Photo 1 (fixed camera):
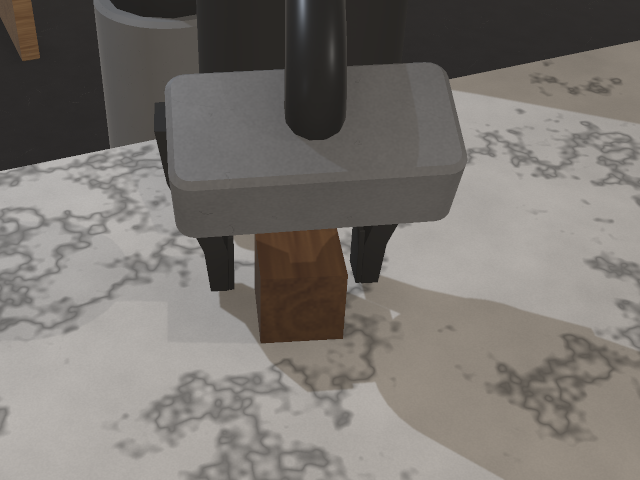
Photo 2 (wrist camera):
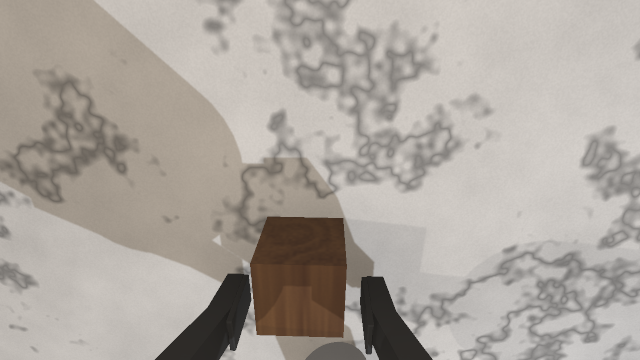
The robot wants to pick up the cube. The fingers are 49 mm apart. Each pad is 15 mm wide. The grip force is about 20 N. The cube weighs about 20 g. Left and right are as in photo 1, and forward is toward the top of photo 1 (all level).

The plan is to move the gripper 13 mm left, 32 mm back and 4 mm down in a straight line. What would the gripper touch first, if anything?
The cube
